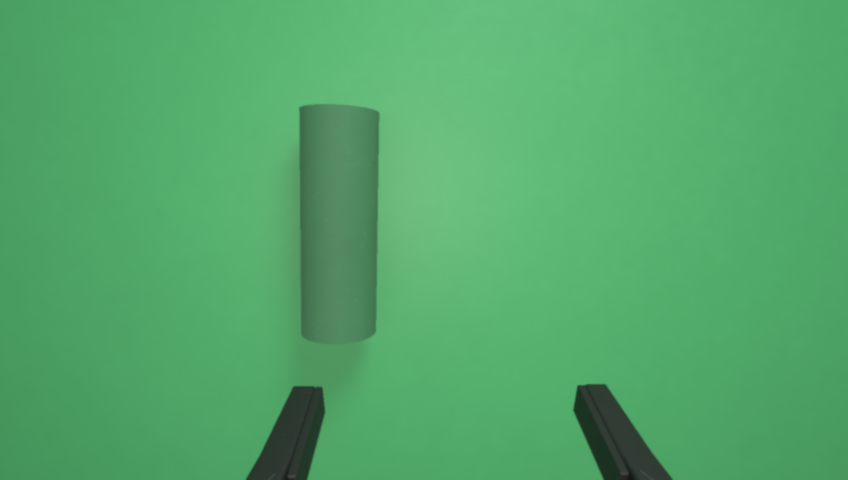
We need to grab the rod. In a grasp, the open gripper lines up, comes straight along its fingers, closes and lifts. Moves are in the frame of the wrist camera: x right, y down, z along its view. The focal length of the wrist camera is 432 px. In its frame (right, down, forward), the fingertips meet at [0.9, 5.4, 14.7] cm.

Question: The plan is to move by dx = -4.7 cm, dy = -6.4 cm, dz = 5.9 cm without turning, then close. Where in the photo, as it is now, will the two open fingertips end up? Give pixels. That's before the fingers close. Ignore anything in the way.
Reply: [253, 219] and [432, 218]

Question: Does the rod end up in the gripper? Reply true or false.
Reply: true

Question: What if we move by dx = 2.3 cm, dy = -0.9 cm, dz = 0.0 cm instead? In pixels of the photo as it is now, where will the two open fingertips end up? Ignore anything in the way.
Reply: [392, 372] and [642, 370]

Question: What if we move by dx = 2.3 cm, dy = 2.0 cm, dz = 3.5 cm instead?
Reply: [399, 414] and [601, 413]

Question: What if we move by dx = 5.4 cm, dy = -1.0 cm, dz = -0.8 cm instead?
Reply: [485, 377] and [749, 376]

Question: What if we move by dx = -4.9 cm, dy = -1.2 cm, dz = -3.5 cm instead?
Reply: [100, 403] and [431, 400]

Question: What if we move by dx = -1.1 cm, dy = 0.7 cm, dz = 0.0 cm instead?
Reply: [292, 420] and [543, 418]

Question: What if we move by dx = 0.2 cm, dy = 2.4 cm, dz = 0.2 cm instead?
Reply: [330, 468] and [578, 466]
